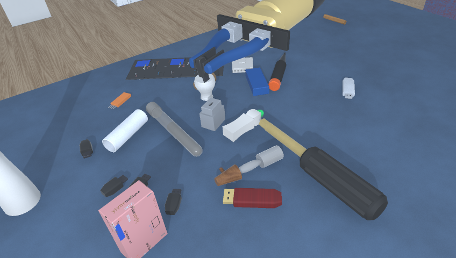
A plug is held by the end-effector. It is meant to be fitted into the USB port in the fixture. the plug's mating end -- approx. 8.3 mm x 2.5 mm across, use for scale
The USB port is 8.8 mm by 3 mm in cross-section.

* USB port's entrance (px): (211, 103)
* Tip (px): (206, 80)
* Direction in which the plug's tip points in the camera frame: [0.23, 0.78, 0.58]
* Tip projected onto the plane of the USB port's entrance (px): (209, 103)
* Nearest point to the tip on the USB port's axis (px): (208, 80)
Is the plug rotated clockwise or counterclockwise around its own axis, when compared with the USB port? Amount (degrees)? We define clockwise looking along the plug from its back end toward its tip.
Unclear from this view: somewhere between 35° clockwise and 17° counterclockwise. A closer look or another angle would help.
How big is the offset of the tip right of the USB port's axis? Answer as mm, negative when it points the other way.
-1.4
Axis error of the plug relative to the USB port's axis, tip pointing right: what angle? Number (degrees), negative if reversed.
9
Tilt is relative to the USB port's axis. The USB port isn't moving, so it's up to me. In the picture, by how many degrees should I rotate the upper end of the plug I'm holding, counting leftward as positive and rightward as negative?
-9°
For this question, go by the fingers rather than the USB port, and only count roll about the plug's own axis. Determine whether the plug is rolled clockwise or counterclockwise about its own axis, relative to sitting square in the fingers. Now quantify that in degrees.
Can't tell exactly from this view: somewhere between 13° clockwise and 38° counterclockwise. A closer look or another angle would help.
